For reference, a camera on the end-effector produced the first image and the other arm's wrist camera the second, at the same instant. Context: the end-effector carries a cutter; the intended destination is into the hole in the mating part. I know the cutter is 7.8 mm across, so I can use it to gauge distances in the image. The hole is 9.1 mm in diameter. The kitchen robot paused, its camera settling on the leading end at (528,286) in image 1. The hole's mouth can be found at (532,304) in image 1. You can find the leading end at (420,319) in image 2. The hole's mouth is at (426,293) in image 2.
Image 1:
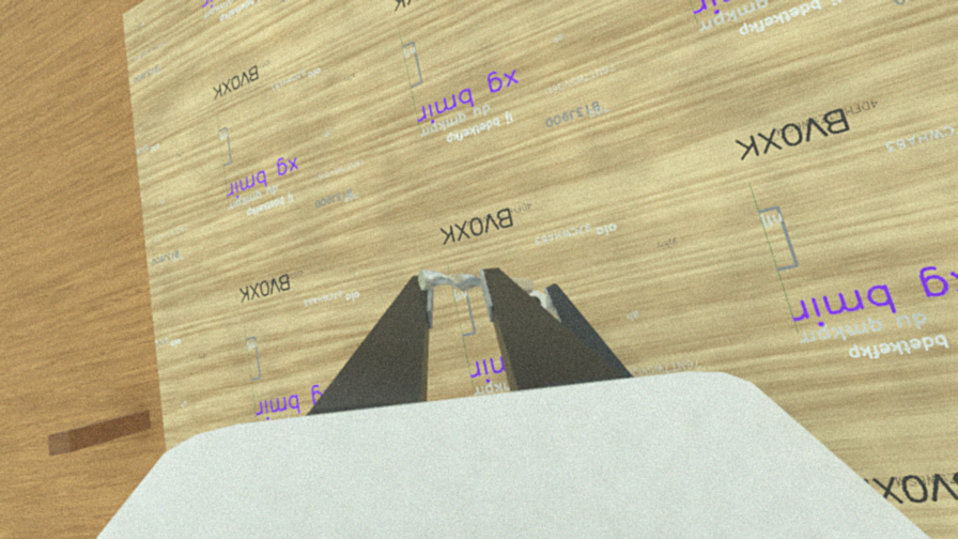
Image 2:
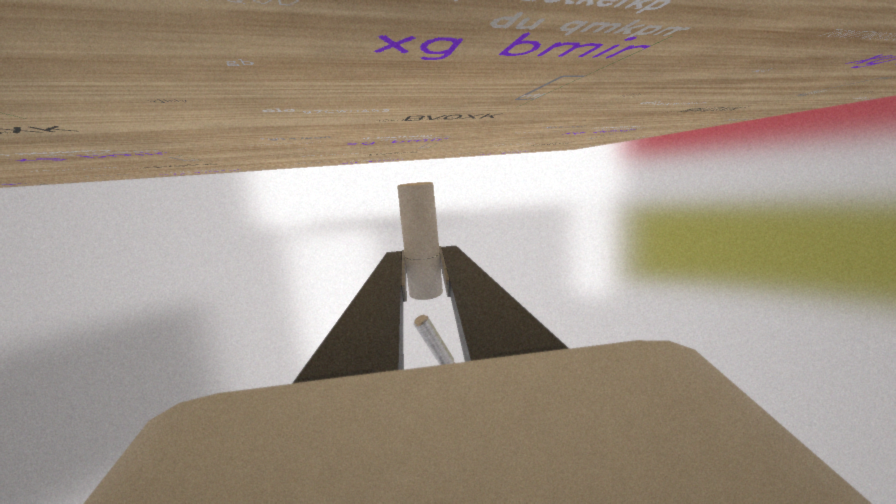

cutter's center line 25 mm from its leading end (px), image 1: (495,284)
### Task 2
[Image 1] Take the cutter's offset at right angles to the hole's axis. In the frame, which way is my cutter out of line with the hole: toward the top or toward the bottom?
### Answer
top
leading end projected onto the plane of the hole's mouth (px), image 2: (416,289)
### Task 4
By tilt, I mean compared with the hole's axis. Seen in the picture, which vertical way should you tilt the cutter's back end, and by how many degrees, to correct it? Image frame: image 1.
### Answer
Up, 2°
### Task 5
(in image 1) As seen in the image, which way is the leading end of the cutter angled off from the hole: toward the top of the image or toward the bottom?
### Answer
top
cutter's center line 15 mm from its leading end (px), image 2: (434,342)
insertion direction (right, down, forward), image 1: [0.32, 0.13, 0.94]
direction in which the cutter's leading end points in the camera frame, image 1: [0.67, 0.07, 0.73]
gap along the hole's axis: 15 mm
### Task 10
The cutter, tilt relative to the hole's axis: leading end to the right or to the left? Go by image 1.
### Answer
right
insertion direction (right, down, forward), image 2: [-0.08, -0.96, -0.26]
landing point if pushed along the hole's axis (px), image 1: (534,289)
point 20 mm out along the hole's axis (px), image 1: (524,302)
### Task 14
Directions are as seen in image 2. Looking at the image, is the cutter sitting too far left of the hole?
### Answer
Yes
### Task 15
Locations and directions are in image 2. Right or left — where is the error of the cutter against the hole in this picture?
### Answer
Left
